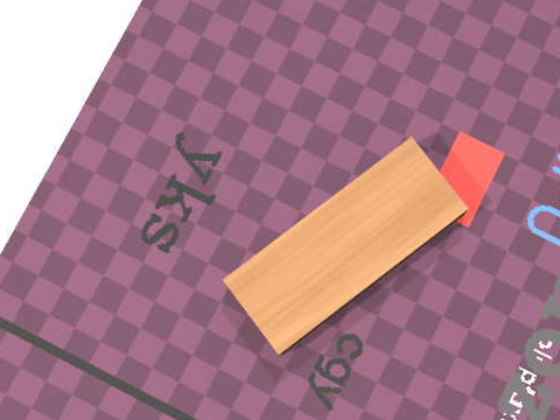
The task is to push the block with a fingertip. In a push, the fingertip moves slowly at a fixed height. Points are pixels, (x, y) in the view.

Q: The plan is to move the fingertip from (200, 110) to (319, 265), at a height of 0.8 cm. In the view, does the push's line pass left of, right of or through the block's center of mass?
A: Left of it

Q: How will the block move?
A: It slides, and turns counterclockwise by about 30° (seen from above).
